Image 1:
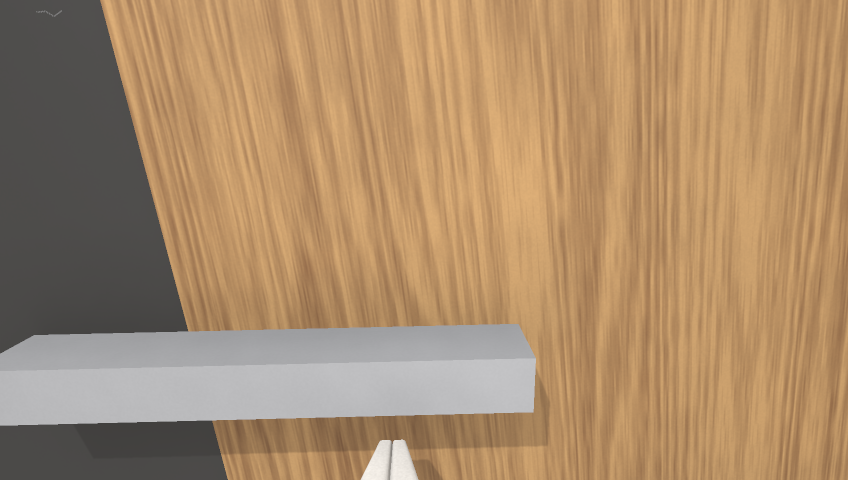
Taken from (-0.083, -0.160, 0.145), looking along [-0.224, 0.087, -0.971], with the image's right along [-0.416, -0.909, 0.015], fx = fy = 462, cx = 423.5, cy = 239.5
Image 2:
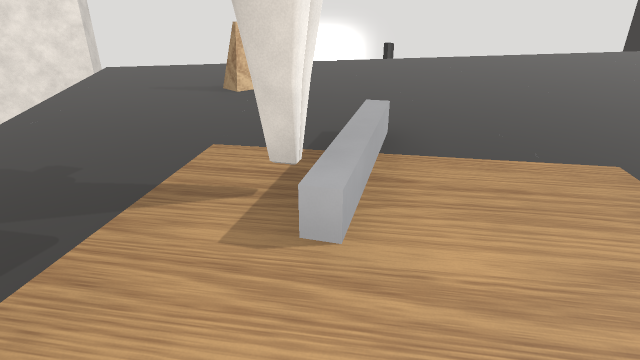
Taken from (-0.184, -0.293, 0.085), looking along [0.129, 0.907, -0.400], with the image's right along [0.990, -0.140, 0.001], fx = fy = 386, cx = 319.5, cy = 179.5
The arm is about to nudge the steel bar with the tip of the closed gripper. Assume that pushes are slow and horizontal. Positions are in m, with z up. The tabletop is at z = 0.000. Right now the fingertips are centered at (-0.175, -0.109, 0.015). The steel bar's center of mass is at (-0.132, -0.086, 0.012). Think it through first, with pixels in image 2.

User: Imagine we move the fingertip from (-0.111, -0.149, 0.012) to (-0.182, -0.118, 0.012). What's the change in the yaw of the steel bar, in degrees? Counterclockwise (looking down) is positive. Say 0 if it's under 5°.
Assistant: Center of mass: (357, 149)
Path: (438, 194) to (273, 175)
Looking along the push, its line passes 0.050 m left of the center of mass.
Pushing on the left turns it clockwise.
Answer: -29
